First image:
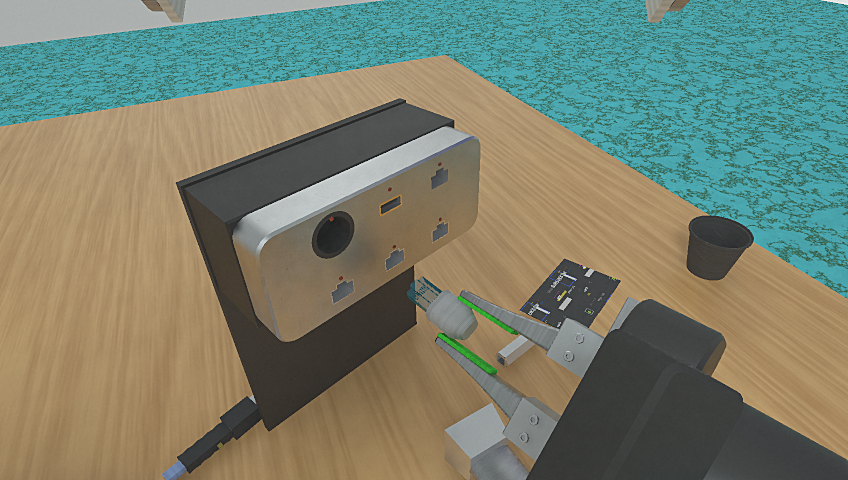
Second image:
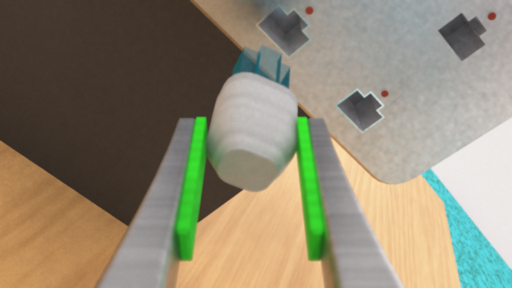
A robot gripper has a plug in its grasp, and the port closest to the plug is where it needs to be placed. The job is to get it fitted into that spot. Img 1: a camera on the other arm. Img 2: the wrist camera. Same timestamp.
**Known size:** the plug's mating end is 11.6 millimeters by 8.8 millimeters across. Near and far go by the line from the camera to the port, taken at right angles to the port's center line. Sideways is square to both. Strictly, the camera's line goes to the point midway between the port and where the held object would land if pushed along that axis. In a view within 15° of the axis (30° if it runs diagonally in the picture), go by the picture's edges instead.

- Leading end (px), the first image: (415, 287)
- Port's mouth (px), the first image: (395, 260)
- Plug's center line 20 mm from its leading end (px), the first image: (445, 310)
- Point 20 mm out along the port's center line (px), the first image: (422, 277)
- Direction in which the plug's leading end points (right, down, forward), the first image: [-0.70, -0.50, 0.52]
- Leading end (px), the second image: (261, 67)
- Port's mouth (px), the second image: (283, 32)
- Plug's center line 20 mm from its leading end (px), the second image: (254, 118)
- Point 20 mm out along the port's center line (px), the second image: (287, 66)
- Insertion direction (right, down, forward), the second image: [0.00, -0.57, 0.82]
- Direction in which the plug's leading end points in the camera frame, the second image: [0.08, -0.64, 0.76]
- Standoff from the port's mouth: 1.8 cm
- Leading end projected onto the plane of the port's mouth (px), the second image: (261, 35)
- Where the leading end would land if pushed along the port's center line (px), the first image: (390, 270)

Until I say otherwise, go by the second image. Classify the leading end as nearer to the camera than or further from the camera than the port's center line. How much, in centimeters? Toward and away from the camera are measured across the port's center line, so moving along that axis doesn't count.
0.0 cm

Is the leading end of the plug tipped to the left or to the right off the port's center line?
Right

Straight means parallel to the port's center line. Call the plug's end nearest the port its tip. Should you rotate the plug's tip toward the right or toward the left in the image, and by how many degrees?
Toward the left, 5°

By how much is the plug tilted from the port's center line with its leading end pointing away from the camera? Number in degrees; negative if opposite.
-5

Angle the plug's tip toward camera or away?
away

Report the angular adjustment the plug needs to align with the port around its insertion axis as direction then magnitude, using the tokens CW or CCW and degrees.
CW 22

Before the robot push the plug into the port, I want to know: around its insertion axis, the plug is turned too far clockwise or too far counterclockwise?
Too far counterclockwise

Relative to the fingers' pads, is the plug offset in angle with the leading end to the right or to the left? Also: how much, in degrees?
Right, 5°
